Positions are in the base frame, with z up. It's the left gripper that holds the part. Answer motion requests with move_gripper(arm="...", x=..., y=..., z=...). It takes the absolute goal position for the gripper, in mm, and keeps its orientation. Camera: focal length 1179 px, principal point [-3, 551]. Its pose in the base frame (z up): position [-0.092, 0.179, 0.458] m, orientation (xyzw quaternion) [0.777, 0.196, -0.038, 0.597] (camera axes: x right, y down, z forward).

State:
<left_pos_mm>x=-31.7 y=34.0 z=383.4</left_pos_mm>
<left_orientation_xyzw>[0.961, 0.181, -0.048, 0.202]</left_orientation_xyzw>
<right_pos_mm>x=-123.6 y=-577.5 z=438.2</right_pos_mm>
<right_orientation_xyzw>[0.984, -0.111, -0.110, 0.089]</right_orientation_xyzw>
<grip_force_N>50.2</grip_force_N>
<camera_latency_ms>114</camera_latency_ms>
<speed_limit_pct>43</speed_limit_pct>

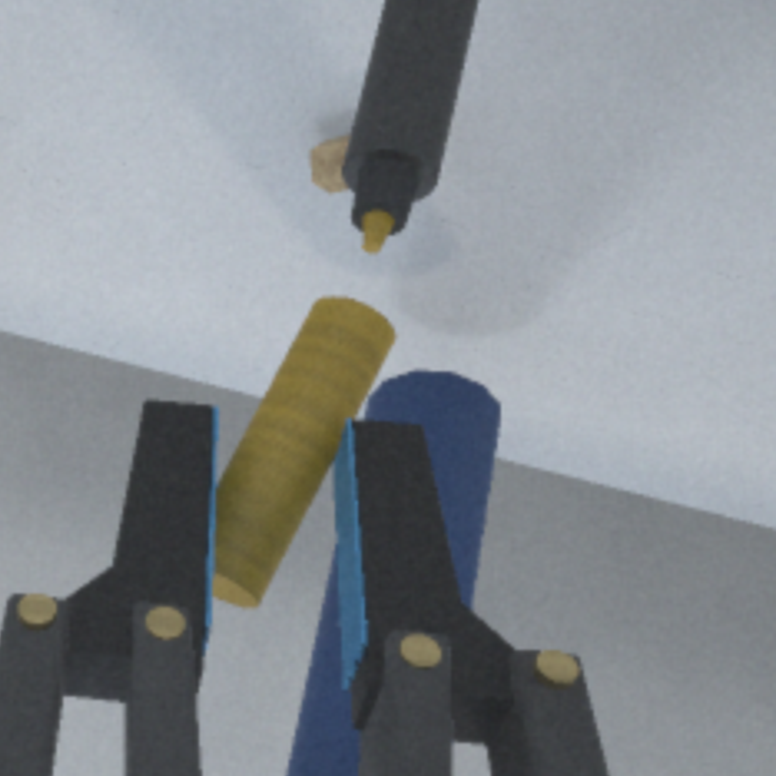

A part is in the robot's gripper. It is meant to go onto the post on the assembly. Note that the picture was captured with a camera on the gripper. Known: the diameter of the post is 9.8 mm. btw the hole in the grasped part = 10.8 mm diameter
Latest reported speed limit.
43%
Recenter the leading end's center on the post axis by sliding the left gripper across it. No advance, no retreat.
move_gripper(arm="left", x=-26.9, y=23.7, z=383.4)
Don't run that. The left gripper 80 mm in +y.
move_gripper(arm="left", x=-31.7, y=114.0, z=383.4)
